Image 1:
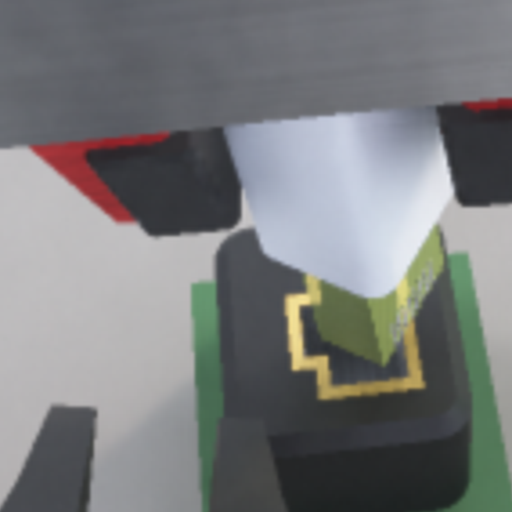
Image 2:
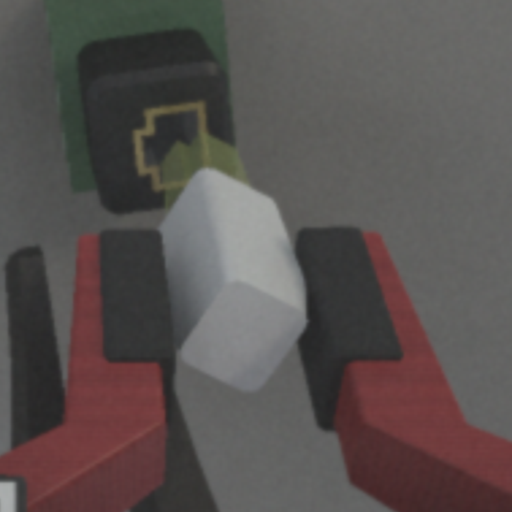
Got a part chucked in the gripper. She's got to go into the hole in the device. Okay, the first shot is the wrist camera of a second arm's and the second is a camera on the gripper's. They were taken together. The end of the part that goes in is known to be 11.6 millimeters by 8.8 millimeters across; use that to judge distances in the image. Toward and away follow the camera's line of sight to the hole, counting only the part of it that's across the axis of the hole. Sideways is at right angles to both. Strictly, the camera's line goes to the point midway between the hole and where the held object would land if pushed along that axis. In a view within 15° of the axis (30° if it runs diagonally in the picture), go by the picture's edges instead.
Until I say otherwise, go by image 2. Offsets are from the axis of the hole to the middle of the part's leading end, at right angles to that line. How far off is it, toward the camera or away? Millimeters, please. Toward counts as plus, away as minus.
-1.7 mm
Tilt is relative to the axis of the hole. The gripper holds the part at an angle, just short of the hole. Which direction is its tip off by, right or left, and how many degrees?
Right, 5 degrees
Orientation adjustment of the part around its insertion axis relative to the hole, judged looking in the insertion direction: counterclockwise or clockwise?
counterclockwise
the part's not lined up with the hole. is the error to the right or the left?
to the right
